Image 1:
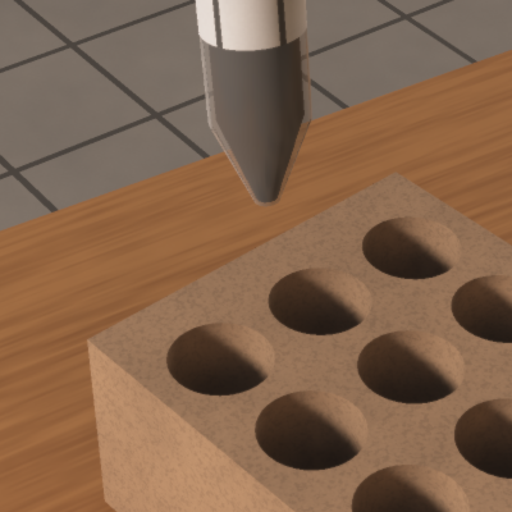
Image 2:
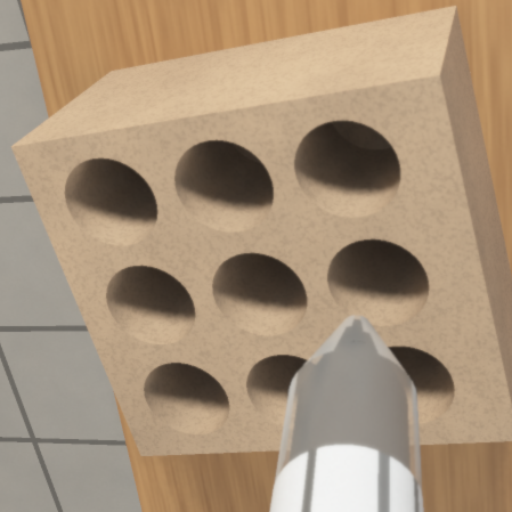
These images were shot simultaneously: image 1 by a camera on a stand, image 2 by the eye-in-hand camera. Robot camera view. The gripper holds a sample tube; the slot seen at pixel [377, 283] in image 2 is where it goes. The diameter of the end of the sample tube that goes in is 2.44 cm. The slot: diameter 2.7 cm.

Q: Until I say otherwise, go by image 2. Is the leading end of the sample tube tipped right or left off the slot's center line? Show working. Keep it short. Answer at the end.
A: Leading end at (356, 326)
30 mm back along its center line: (351, 434)
If it were straight, that would be at (327, 432)
The difference has a component of 23.6 px right
At about 5.62 px/mm, that's 23.6 / 5.62 = 4.2 mm
Its tail end leans asin(4.2 / 30) = 8° that way, so its leading end points left
=> Left
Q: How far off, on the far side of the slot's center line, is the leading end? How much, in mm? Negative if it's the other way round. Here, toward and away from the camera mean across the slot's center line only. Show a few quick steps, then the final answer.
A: Image 2: leading end at (356, 326), slot at (377, 283)
Image 1: leading end at (267, 200), slot at (320, 300)
Let g be the gap along the axis, d the offset away from image 2's camera, and s the offset to the right in image 2
s ≈ -2.1 mm
In image 2 it looks 9.9 mm out along the axis: 0.59 g + 0.81 d + 0.01 s = 9.9
In image 1 it looks -13.3 mm across the axis (right is positive): 0.95 d - 0.3 s = -13.3
Solving: g = 36.9 mm, d = -14.7 mm
=> -14.7
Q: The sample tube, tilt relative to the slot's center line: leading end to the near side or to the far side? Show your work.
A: If it were straight, the sample tube would be seen about 39° from end-on
It's seen about 38° from end-on
Its tail end leans 39 - 38 = 1° to the near side, so its leading end points to the far side
=> Far side
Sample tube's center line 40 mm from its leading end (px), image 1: (254, 46)
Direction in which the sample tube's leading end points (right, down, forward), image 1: [0.05, 0.81, 0.59]
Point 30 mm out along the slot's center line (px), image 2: (357, 360)
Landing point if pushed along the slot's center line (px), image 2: (382, 235)
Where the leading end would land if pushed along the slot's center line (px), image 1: (268, 315)
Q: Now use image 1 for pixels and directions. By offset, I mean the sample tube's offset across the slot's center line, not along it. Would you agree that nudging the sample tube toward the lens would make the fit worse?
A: Yes
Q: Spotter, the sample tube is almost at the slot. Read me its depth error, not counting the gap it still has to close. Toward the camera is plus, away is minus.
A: +6.1 mm
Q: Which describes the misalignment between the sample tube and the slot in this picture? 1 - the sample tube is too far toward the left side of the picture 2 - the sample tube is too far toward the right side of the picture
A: 1
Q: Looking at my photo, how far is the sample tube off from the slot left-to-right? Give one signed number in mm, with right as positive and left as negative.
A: -13.4 mm
